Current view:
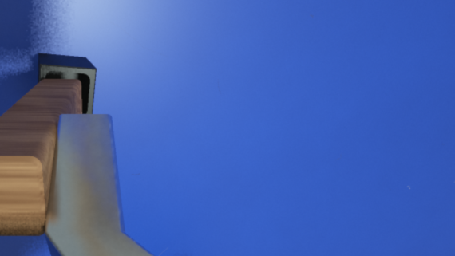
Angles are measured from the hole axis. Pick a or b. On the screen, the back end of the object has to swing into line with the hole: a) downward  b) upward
a

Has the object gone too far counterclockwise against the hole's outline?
Yes

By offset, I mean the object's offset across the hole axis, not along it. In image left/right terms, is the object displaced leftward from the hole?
Yes

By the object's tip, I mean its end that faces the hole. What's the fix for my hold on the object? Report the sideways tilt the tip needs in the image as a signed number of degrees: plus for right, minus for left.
-11°

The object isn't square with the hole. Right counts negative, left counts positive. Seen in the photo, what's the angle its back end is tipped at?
11°
